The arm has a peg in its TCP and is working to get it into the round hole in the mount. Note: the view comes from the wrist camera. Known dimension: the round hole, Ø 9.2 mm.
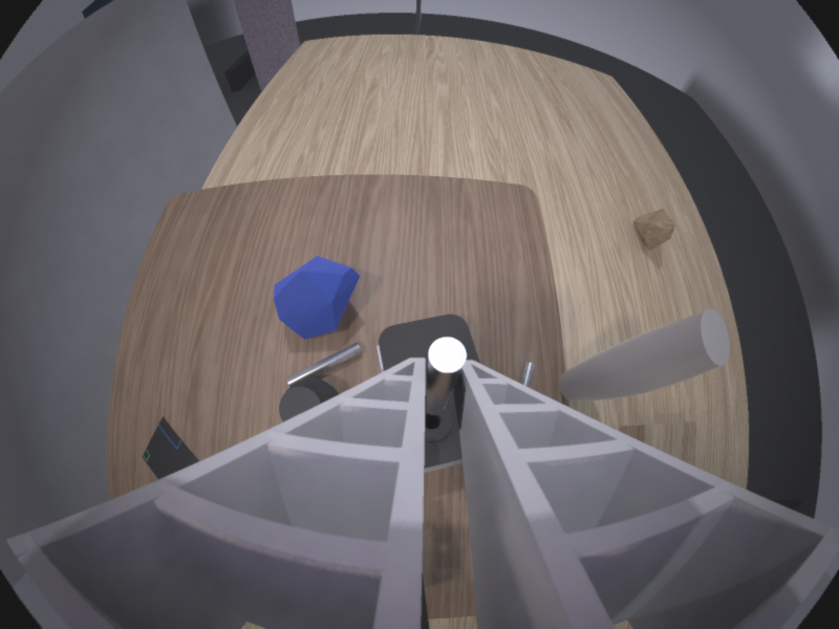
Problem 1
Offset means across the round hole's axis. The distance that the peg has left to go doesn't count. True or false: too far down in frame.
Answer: False
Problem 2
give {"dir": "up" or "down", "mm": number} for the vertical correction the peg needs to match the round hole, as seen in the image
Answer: {"dir": "down", "mm": 1.0}
